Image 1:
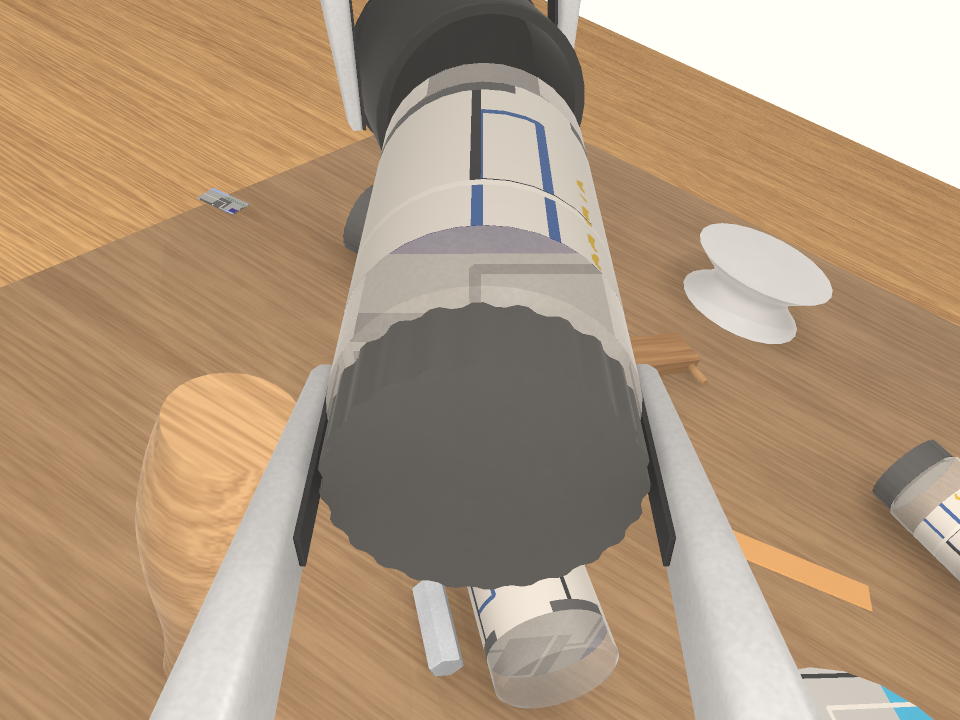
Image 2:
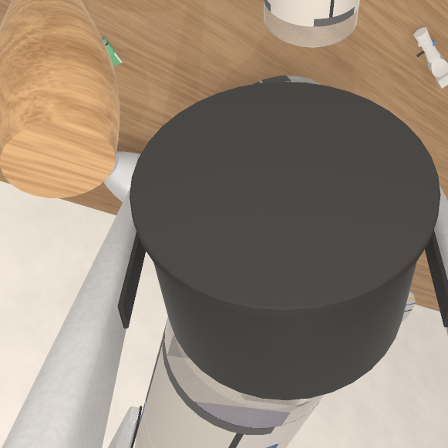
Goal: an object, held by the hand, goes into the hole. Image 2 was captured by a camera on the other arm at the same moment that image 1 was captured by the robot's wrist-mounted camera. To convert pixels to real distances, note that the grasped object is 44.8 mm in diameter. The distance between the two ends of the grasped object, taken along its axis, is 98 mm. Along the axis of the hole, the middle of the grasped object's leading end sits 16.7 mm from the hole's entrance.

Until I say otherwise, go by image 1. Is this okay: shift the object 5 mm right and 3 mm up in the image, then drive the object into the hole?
Not yet. Swing the object's rear end 16 degrees right, pivoting on its leading end. Then make that move, and slide it straight in.
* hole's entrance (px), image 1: (484, 115)
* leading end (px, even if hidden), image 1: (483, 160)
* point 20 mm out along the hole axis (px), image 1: (509, 151)
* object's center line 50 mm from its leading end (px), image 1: (483, 285)
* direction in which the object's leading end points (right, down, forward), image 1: [0.00, -0.63, 0.78]
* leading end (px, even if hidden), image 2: (264, 313)
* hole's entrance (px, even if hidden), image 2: (285, 285)
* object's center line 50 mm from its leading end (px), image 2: (223, 401)
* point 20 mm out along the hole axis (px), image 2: (285, 332)
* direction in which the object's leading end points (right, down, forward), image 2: [0.26, -0.68, -0.69]
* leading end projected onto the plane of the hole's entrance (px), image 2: (262, 273)
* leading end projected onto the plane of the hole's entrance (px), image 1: (464, 131)
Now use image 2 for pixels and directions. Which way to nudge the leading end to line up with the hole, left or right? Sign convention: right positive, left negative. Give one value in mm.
5
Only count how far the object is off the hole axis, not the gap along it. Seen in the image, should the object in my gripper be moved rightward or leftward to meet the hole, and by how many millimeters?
Rightward, 5 mm
